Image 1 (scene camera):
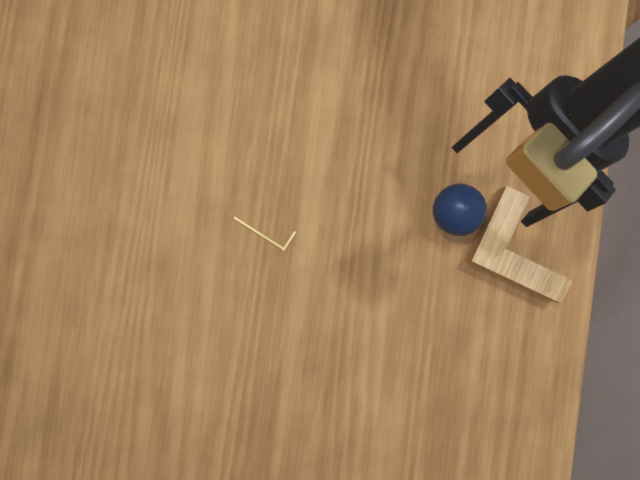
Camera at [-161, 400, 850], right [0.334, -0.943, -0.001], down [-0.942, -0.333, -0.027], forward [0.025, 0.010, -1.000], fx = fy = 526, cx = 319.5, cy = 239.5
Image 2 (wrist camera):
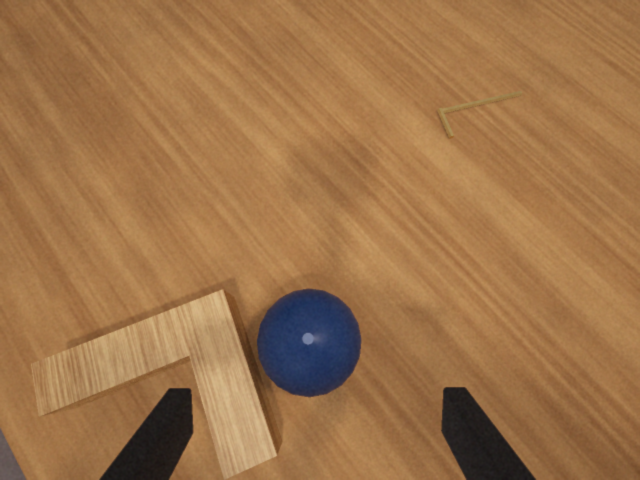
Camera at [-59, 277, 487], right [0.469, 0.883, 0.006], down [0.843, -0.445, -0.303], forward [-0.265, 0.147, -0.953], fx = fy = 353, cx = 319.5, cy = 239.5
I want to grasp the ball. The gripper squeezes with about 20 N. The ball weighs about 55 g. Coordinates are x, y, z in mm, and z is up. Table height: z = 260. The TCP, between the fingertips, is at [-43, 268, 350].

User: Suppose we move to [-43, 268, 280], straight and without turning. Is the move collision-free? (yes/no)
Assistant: no

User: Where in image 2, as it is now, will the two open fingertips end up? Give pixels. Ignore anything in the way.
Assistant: [237, 388] and [397, 388]
